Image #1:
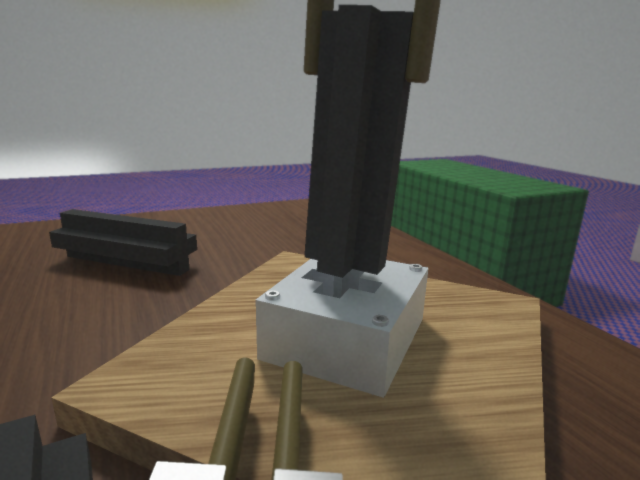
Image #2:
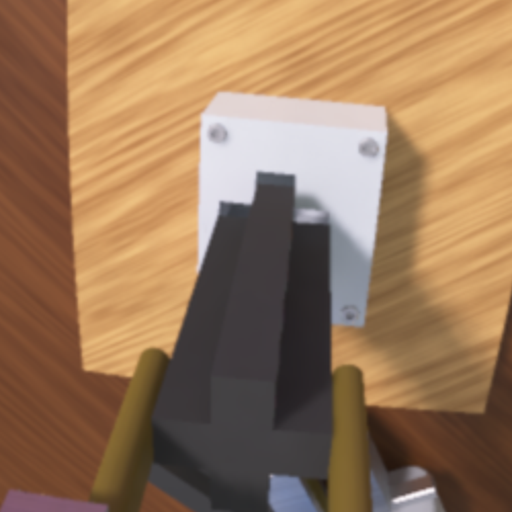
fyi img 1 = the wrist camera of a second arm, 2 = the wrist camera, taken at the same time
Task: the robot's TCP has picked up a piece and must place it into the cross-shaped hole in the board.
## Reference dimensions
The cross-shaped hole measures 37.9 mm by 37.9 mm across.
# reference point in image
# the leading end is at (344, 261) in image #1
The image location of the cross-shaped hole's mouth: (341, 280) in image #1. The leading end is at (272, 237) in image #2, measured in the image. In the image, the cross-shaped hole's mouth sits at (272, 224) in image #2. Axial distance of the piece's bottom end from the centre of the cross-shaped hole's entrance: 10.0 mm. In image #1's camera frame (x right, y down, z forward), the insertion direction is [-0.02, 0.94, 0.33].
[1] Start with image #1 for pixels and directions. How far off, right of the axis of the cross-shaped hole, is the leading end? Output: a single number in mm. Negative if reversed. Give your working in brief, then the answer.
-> Leading end at (344, 261), cross-shaped hole at (341, 280)
Gap along the axis ≈ 10.0 mm
Pushed straight in, it lands at (343, 280)
Its miss has a component of 2.2 px right
Scale that way ≈ 2.05 px/mm
Offset = 2.2 / 2.05 = 1.1 mm
Final answer: 1.1
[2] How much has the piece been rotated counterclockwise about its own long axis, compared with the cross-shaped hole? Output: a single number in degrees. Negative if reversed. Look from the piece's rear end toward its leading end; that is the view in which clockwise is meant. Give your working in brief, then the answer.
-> Across its leading end, its midline runs from (309, 253) to (381, 270)
Matched to the cross-shaped hole, that would run from (309, 253) to (381, 270)
So it's rolled about 0°
Final answer: 0
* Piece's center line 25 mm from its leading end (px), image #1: (349, 211)
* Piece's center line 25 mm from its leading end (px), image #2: (267, 271)
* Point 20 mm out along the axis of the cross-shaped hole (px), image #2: (265, 250)
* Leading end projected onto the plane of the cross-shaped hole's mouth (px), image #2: (276, 224)
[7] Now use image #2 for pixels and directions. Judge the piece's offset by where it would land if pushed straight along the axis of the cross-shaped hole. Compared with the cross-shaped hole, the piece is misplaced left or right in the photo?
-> Right
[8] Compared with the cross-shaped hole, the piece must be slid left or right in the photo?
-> Left
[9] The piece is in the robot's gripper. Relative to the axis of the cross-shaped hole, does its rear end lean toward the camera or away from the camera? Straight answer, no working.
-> Toward
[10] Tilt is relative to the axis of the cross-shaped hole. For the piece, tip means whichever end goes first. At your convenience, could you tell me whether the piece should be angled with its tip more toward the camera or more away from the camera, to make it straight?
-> Toward
